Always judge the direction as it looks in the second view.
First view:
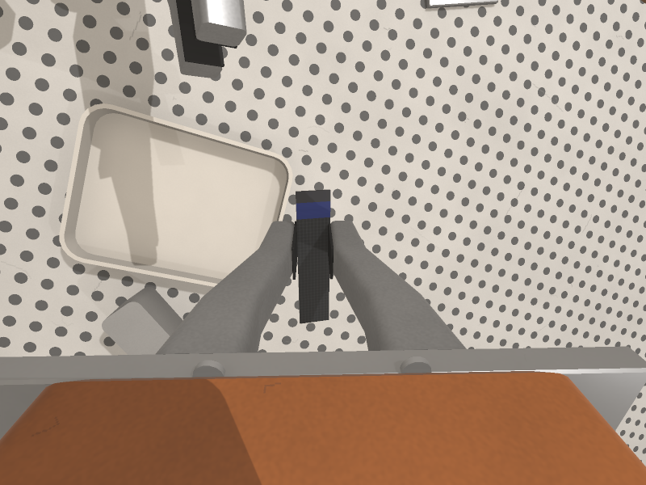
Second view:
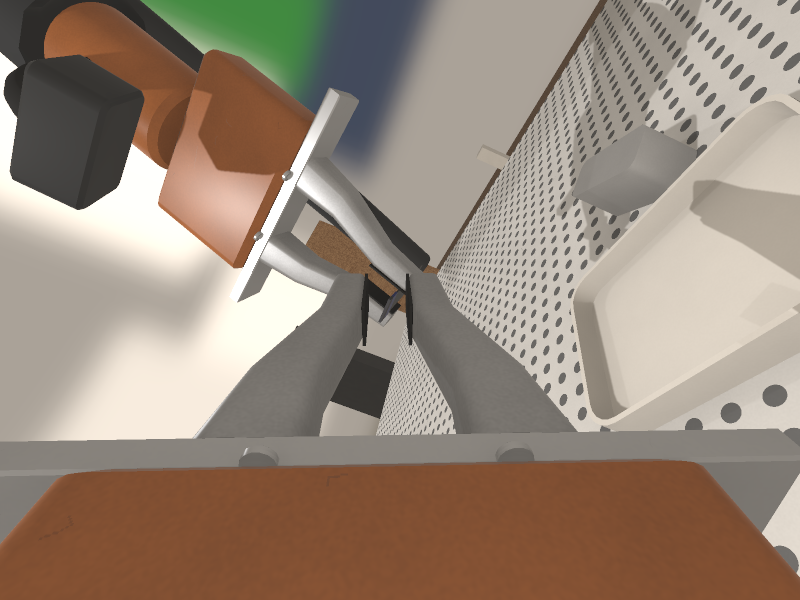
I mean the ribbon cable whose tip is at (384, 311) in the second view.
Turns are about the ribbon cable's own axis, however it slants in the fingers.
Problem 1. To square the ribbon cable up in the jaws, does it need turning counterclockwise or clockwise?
Clockwise

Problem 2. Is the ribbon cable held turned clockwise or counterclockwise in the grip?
Counterclockwise
